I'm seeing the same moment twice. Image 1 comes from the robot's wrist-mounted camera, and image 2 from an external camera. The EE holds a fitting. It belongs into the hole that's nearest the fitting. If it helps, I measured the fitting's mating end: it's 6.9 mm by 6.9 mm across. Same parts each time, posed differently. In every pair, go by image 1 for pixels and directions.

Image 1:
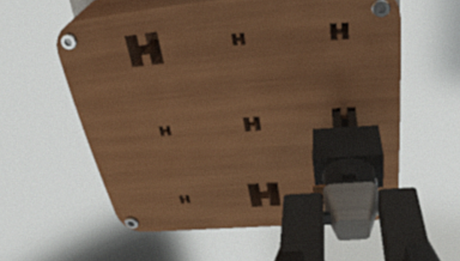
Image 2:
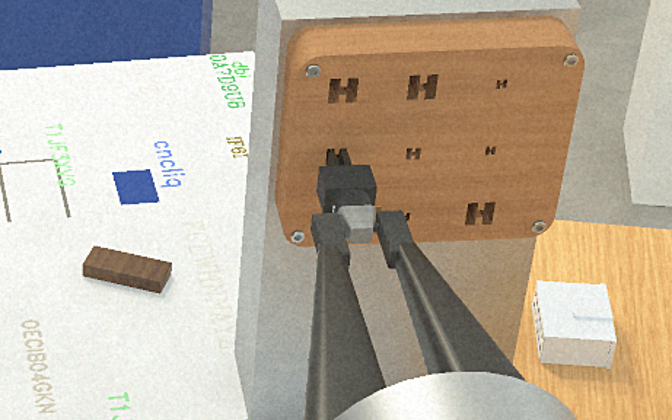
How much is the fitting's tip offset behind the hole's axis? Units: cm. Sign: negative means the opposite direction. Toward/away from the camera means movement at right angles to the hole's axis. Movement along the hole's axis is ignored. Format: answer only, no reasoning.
0.00
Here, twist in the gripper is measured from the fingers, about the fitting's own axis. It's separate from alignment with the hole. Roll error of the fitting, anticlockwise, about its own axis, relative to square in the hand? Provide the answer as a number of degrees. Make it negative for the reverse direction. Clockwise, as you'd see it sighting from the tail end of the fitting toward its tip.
0
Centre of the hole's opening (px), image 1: (344, 118)
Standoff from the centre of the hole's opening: 0.18 cm

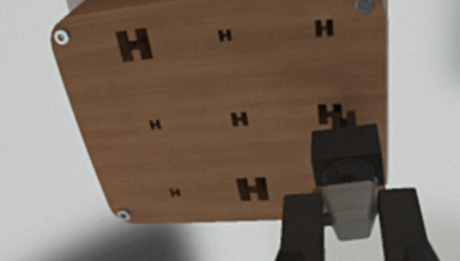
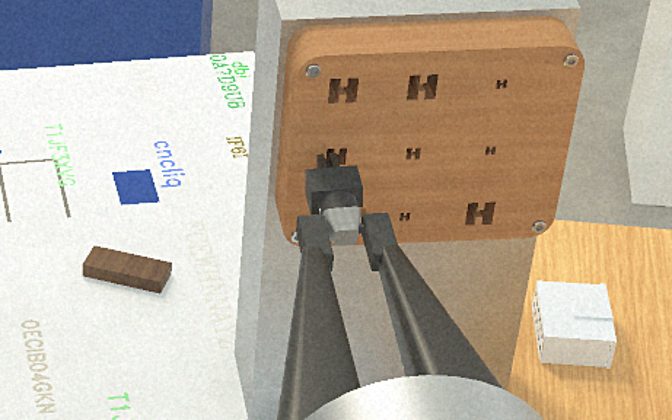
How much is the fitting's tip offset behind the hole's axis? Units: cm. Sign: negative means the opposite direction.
0.04
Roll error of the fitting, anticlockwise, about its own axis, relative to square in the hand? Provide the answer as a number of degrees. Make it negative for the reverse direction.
4
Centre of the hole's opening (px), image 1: (330, 114)
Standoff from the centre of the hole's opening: 0.34 cm
